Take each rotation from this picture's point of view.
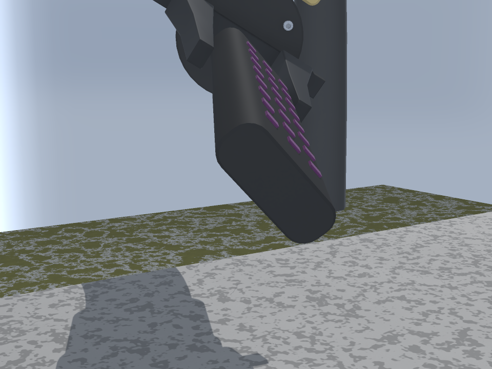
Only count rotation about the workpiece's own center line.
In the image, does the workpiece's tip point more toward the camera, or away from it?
toward
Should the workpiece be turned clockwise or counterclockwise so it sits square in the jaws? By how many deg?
counterclockwise, 18°
